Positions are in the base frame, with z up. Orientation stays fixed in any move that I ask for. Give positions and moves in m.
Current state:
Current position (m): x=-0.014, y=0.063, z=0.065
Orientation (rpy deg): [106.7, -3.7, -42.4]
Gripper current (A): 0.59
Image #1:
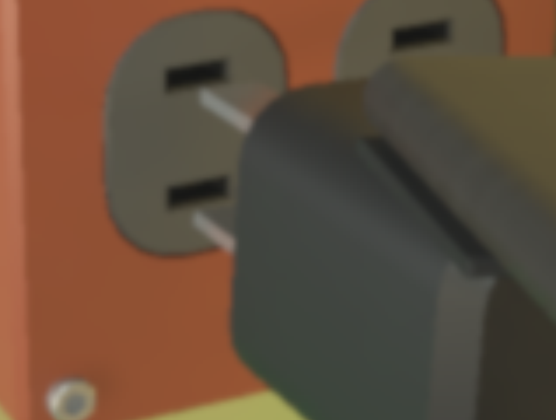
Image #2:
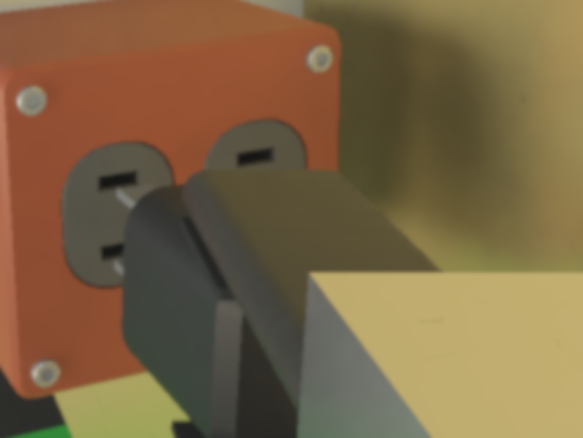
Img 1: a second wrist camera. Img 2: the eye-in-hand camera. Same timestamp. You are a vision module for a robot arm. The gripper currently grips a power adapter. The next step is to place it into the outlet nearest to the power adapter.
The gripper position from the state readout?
x=-0.014, y=0.063, z=0.065
